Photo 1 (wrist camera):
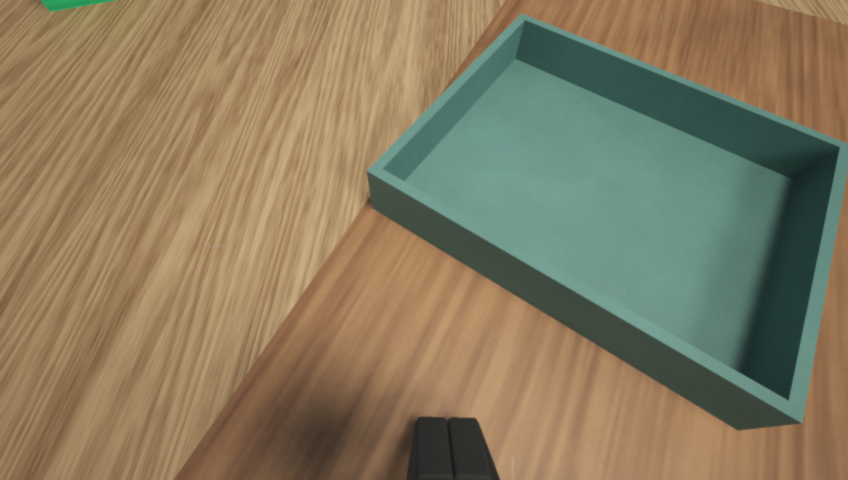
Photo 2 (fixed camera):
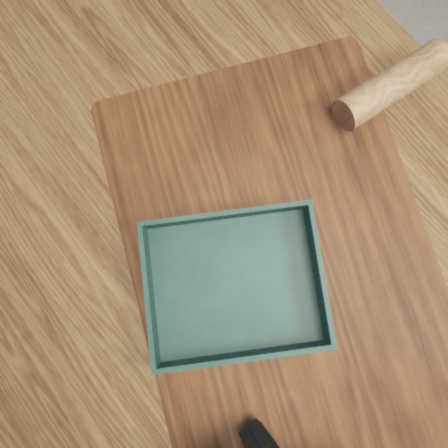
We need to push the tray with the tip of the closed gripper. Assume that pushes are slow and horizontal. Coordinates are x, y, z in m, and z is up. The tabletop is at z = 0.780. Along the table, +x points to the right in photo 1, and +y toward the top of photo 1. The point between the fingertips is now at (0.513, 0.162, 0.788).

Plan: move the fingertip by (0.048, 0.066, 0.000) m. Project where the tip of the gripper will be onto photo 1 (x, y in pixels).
(570, 242)

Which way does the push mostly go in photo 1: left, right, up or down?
up

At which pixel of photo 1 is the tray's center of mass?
(601, 185)

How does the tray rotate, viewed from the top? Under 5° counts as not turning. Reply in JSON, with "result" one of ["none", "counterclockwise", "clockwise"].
{"result": "none"}
